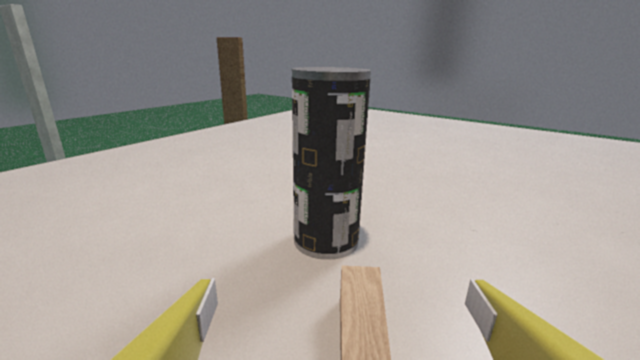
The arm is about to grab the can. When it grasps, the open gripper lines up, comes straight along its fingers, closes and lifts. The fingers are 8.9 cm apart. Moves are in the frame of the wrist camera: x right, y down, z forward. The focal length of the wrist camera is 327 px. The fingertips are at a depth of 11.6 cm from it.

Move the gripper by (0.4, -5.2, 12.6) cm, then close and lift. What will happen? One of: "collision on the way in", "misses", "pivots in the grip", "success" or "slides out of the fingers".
success
